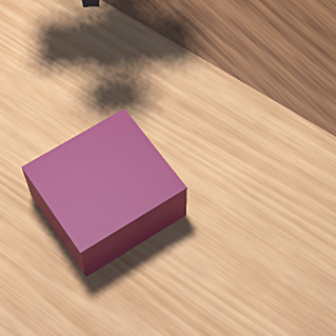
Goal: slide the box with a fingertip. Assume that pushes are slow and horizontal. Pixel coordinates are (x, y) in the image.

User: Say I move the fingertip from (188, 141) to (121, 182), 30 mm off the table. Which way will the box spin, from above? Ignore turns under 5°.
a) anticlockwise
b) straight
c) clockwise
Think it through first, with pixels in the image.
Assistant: In the image, it goes mostly left.
The center of mass is at (105, 191).
The push's line passes through the center of mass.
Pushing left, through the center of mass, slides it with almost no turn.
Answer: b
